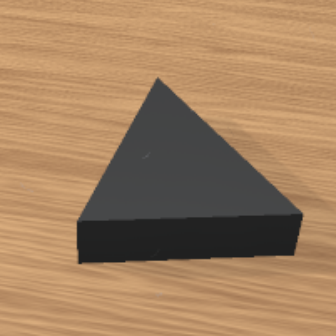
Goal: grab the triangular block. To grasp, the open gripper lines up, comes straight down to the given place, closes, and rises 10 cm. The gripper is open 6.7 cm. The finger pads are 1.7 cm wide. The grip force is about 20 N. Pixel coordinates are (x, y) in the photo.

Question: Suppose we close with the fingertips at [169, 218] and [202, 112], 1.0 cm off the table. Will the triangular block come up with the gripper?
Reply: No.
